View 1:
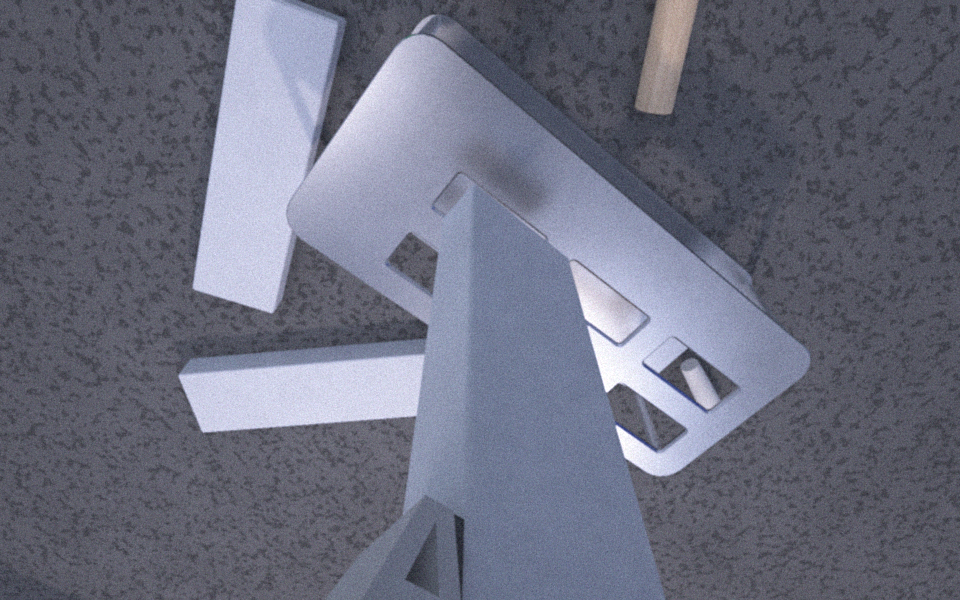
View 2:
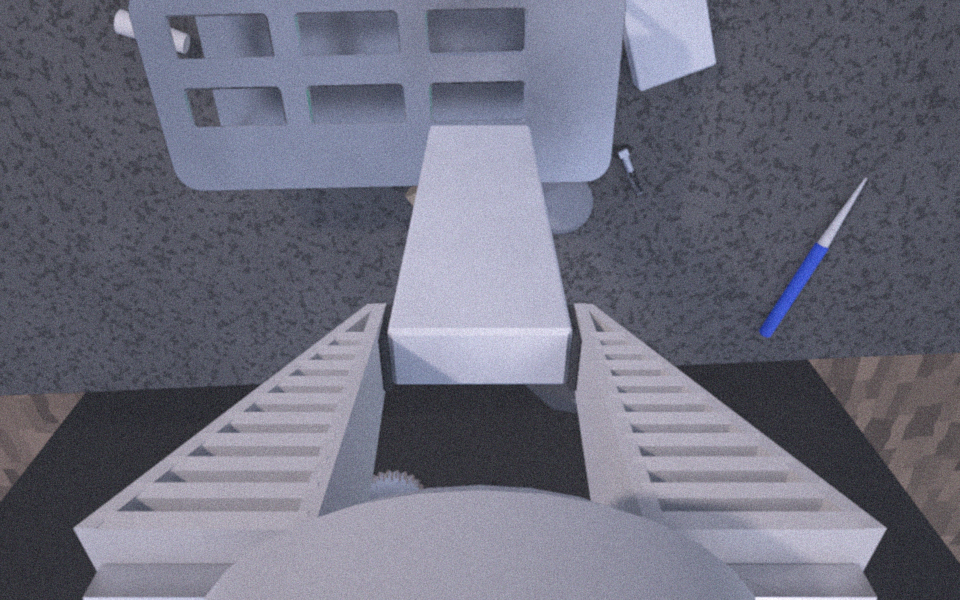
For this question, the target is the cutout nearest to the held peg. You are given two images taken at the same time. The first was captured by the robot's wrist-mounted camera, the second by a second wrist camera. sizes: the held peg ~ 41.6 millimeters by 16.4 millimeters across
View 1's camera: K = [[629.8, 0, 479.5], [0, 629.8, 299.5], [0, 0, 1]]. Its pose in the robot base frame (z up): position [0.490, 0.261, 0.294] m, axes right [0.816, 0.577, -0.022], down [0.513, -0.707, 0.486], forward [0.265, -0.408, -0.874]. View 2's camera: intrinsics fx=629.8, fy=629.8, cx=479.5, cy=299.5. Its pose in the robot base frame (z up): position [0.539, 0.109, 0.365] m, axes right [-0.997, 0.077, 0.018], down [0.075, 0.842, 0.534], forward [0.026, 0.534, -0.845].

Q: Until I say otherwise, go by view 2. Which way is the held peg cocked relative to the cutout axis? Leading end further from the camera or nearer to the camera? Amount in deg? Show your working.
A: If it were straight, the held peg would be seen about 18° from end-on
It's seen about 19° from end-on
Its tail end leans 19 - 18 = 1° further from the camera, so its leading end points nearer to the camera
So: nearer, 1°
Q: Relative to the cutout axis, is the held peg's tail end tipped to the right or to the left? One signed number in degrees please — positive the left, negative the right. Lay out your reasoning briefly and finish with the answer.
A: Leading end at (480, 143)
50 mm back along its center line: (480, 190)
If it were straight, that would be at (482, 189)
The difference has a component of 2.6 px to the left
At about 2.79 px/mm, that's 2.6 / 2.79 = 0.9 mm
Its tail end leans asin(0.9 / 50) = 1° that way, so its leading end points to the right
So: 1
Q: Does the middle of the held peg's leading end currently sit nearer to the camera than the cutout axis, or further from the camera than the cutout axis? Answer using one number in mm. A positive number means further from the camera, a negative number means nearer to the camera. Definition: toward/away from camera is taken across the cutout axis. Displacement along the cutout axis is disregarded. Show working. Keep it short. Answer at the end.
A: View 2: leading end at (480, 143), cutout at (477, 103)
View 1: leading end at (506, 239), cutout at (490, 223)
Let g be the gap along the axis, d the offset away from view 2's camera, and s the offset to the right in view 2
s ≈ -0.1 mm
In view 2 it looks 16.6 mm out along the axis: 0.26 g + 0.97 d = 16.6
In view 1 it looks 4.9 mm out along the axis: 0.38 g - 0.75 d - 0.54 s = 4.9
Solving: g = 30.4 mm, d = 9.0 mm
So: 9.0
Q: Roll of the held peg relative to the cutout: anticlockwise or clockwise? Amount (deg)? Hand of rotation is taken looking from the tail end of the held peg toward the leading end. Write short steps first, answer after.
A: Across its leading end, its midline runs from (433, 143) to (526, 143)
Matched to the cutout, that would run from (433, 144) to (526, 143)
So it's rolled about 1° clockwise
So: clockwise, 1°
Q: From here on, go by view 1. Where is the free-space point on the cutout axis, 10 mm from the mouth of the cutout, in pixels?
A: (490, 234)
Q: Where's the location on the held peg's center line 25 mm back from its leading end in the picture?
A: (509, 273)
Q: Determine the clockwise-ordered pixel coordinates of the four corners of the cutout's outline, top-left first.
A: (460, 172), (547, 240), (518, 271), (432, 207)
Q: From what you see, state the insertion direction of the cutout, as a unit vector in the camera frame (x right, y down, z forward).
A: [0.02, -0.49, 0.87]
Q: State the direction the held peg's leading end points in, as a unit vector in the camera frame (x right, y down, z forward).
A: [0.00, -0.49, 0.87]
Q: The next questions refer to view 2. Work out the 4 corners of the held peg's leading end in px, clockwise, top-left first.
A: (433, 127), (526, 127), (525, 159), (434, 159)
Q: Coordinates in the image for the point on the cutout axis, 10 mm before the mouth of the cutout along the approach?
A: (478, 109)
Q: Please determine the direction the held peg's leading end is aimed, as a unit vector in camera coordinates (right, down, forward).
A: [0.00, -0.55, 0.84]
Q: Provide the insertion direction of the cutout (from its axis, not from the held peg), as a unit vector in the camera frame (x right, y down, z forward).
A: [-0.02, -0.53, 0.85]
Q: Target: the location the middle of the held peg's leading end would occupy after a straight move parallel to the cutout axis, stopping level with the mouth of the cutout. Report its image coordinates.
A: (478, 122)
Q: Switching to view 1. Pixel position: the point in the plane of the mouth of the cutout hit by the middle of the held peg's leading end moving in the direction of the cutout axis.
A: (505, 206)
